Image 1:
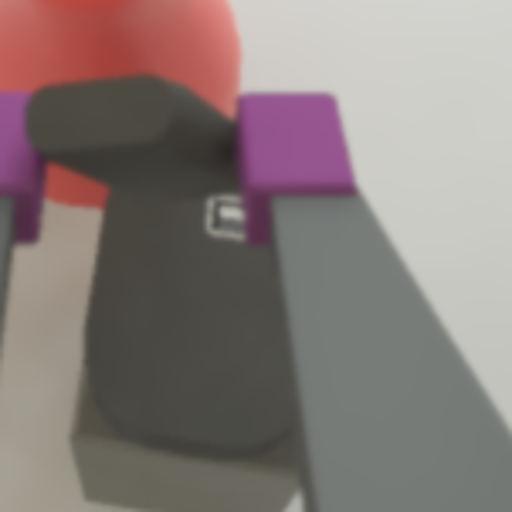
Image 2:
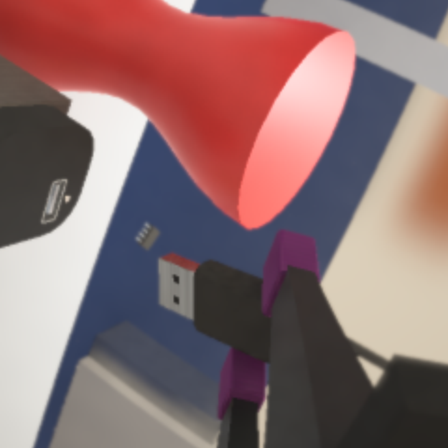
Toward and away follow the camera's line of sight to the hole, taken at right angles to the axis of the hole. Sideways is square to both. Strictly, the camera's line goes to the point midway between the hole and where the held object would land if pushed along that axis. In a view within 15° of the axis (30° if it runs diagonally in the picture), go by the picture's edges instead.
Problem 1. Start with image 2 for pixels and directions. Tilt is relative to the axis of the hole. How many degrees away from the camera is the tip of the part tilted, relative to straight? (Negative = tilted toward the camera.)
20.1°
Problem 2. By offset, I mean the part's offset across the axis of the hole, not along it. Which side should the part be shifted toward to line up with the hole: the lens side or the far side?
the far side
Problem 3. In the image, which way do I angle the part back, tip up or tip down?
Tip up
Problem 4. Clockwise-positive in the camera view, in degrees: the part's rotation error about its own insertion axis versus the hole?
-8.4°
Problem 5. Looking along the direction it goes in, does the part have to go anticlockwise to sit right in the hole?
No
